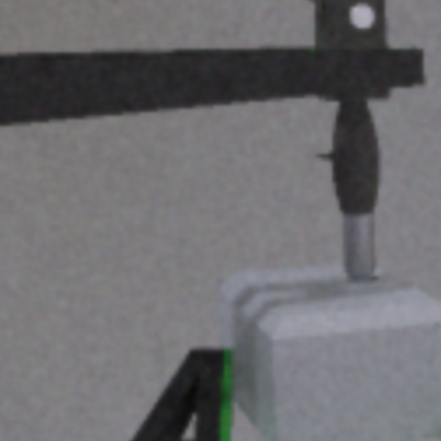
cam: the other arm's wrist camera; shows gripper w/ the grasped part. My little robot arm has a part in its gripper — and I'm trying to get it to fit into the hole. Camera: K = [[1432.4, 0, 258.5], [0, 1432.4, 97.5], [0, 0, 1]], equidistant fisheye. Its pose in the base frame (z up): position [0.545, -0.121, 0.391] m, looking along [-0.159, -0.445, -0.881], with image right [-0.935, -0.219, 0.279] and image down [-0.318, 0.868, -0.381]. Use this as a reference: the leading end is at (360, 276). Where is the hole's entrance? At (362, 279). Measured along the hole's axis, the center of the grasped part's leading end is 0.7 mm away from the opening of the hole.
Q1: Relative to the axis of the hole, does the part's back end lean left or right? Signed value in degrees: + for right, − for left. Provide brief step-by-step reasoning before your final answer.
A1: Leading end at (360, 276)
30 mm back along its center line: (350, 39)
If it were straight, that would be at (350, 39)
The difference has a component of 0.0 px right
At about 8.01 px/mm, that's 0.0 / 8.01 = 0.0 mm
Its back end leans asin(0.0 / 30) = 0° that way
Answer: 0

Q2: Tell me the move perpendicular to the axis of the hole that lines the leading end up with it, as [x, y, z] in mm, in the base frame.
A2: [-0.6, -1.1, -1.7]

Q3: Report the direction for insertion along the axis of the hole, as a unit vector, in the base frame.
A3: [-0.37, 0.83, -0.42]

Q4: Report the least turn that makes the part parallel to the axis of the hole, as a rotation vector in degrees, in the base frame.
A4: [0, 0, 0]
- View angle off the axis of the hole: 79°
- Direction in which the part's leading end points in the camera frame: [0.05, 1.00, 0.06]
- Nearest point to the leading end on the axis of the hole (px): (362, 273)
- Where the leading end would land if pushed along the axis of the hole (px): (360, 282)
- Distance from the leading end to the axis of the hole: 2.1 mm
